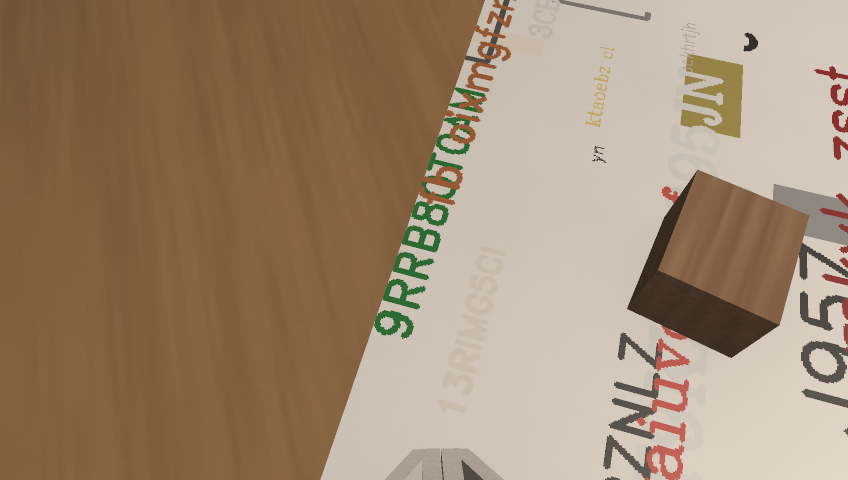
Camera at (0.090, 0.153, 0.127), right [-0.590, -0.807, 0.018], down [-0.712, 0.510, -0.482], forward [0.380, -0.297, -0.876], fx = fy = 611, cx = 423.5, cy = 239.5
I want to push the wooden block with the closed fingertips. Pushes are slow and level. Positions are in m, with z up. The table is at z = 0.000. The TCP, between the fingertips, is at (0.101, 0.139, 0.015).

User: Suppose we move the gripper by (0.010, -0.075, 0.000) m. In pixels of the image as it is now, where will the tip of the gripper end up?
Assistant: (688, 212)

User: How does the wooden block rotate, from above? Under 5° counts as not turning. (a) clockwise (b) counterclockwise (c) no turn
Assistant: a

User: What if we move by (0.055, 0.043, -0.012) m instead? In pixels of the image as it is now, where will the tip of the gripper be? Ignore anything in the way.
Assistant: (109, 376)
